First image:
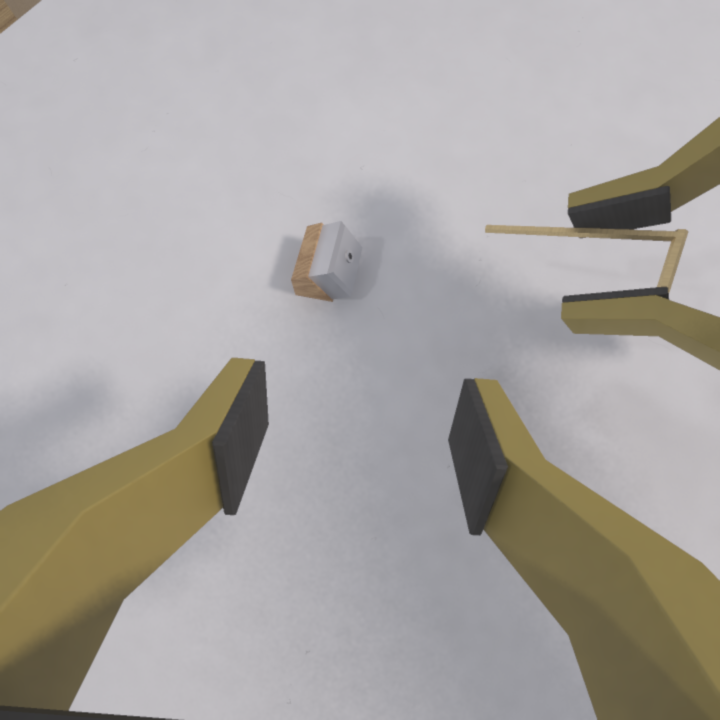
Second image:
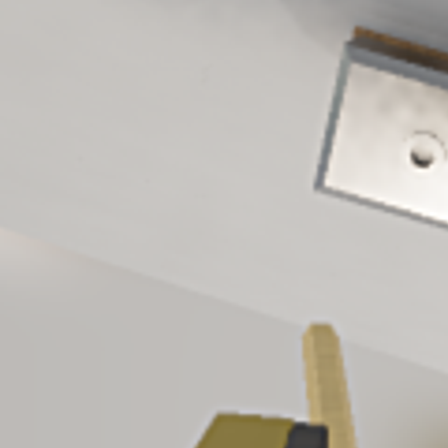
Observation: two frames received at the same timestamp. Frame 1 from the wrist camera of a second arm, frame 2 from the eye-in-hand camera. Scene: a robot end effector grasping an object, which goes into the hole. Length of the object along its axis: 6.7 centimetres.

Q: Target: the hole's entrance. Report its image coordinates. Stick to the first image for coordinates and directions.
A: (350, 256)

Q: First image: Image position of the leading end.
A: (486, 228)

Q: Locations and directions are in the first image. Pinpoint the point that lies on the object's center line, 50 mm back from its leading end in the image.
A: (624, 234)

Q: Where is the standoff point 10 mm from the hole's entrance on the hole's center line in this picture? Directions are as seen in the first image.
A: (366, 253)

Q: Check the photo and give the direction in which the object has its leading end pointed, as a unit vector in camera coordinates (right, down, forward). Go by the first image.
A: [-0.77, -0.24, 0.59]

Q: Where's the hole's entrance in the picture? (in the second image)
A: (422, 156)

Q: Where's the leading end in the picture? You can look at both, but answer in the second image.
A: (320, 336)

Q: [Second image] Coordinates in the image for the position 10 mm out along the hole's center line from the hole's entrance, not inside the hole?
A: (411, 170)

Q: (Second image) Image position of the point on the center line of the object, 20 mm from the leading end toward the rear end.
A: (332, 428)

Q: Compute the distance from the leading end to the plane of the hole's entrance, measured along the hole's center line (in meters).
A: 0.0715 m

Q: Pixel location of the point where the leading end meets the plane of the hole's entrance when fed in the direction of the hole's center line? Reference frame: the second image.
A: (425, 179)

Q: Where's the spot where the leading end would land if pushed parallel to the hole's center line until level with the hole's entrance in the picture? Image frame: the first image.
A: (346, 254)

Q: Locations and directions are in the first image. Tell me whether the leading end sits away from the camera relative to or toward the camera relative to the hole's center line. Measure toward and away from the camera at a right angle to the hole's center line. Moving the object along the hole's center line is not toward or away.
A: Toward

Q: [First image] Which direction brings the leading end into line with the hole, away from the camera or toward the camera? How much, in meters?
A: Away, 0.0033 m

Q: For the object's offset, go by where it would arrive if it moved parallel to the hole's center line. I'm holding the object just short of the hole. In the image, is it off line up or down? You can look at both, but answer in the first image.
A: up

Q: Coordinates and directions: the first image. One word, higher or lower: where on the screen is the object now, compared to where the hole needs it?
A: higher

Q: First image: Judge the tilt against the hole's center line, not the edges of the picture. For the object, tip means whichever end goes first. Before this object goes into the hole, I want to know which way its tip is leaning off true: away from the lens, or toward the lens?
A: Away from the lens

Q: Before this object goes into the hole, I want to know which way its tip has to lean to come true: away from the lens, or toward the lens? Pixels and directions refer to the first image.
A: Toward the lens

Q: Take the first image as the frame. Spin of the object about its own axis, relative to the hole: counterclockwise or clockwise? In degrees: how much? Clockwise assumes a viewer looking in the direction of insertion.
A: Hard to tell from this view: somewhere between 3 deg counterclockwise and 37 deg counterclockwise. A closer look or another angle would help.
